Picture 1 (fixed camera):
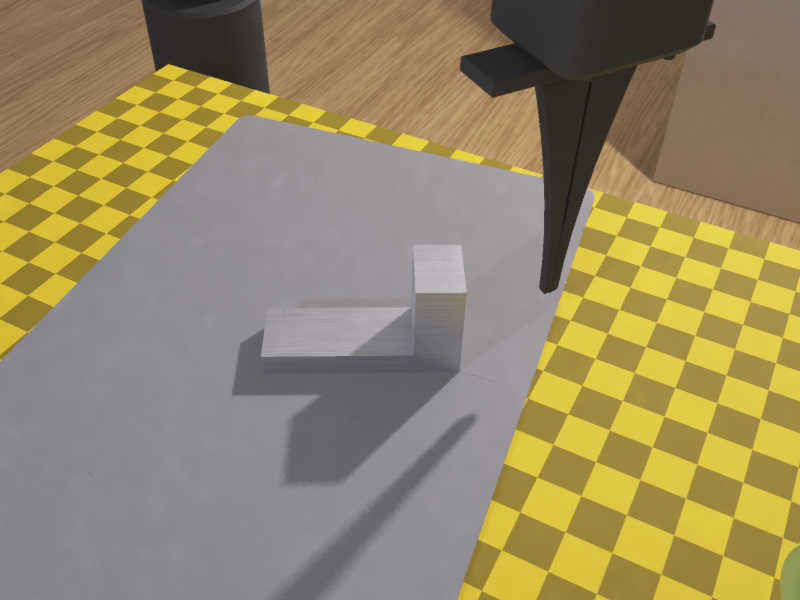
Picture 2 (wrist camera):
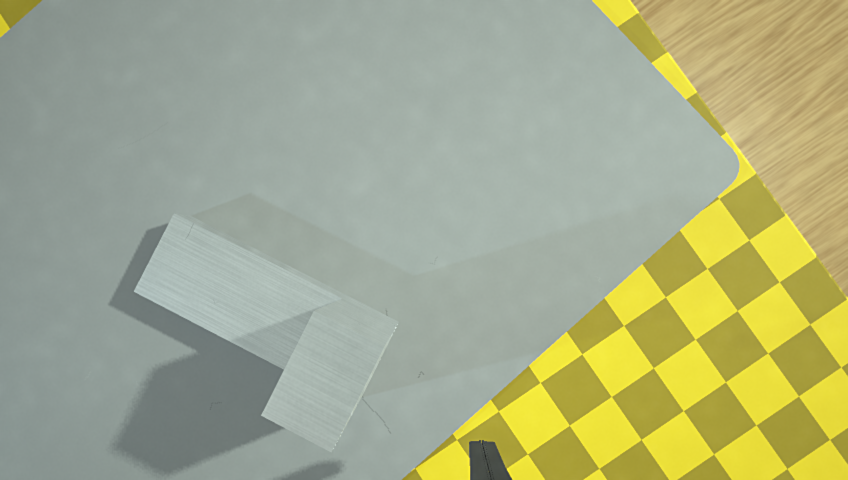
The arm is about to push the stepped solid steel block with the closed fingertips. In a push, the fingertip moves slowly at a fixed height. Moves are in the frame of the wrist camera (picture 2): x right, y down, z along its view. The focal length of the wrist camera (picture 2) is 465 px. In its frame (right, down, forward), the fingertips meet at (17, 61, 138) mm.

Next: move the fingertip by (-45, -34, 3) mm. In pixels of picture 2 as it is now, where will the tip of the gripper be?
(332, 330)

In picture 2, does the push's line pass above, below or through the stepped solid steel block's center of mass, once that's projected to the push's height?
Above it

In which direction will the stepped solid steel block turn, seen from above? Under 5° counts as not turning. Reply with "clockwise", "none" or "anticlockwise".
anticlockwise
